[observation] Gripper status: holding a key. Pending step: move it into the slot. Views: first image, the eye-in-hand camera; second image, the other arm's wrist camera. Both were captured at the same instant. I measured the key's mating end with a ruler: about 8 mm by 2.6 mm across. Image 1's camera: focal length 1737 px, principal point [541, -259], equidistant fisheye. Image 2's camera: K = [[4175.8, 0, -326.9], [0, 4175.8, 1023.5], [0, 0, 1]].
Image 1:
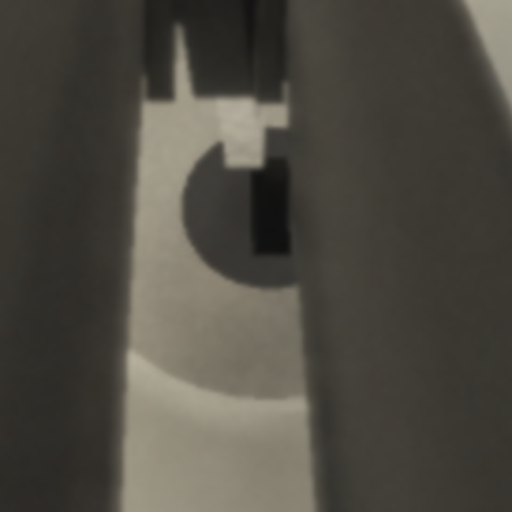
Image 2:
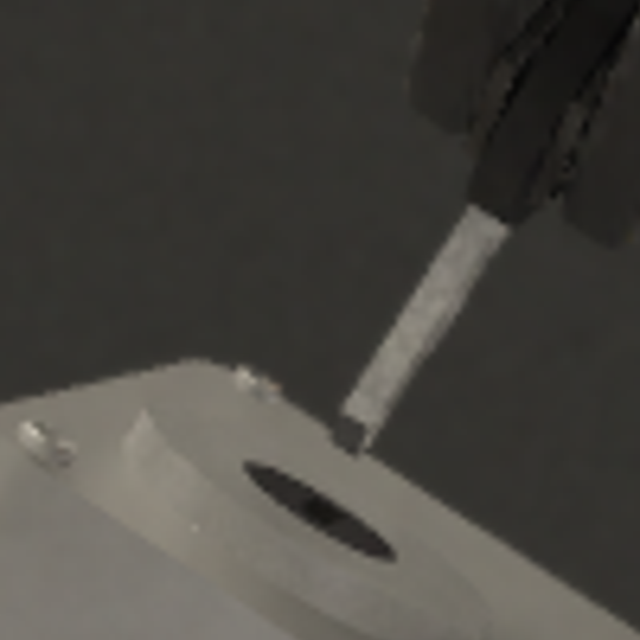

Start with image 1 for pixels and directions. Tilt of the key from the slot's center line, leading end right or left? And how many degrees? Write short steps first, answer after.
Leading end at [246, 136]
10 mm back along its center line: [238, 74]
If it were straight, that would be at [240, 75]
The difference has a component of 1.4 px left
At about 13.84 px/mm, that's 1.4 / 13.84 = 0.1 mm
Its rear end leans asin(0.1 / 10) = 1° that way, so its leading end points right
=> Right, 1 degree
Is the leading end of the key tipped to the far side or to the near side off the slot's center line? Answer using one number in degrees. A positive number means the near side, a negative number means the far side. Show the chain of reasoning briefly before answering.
If it were straight, the key would be seen about 26° from end-on
It's seen about 27° from end-on
Its rear end leans 27 - 26 = 1° to the far side, so its leading end points to the near side
=> 1
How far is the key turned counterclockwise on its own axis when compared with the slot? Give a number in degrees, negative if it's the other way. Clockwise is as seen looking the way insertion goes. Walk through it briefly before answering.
Across its leading end, its midline runs from [229, 136] to [263, 135]
Matched to the slot, that would run from [229, 136] to [263, 135]
So it's rolled about 0°
=> 0
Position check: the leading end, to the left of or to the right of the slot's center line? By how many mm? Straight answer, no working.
Left, 1.3 mm
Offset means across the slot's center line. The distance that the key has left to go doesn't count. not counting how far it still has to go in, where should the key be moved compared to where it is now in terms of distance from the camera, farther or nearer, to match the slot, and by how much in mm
nearer, 4.1 mm
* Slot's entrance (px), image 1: [270, 206]
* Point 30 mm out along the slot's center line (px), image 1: [254, 17]
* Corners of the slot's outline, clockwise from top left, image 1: [250, 158], [288, 157], [291, 255], [251, 256]
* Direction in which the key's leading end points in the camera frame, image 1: [-0.09, 0.64, 0.77]
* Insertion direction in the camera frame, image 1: [-0.10, 0.63, 0.77]
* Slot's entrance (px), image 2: [320, 511]
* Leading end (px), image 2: [344, 448]
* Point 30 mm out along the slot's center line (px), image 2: [535, 179]
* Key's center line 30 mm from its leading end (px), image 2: [555, 114]
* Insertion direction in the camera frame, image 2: [-0.49, 0.80, 0.36]
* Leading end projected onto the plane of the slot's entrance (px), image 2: [313, 496]
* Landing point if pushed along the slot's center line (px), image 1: [249, 160]
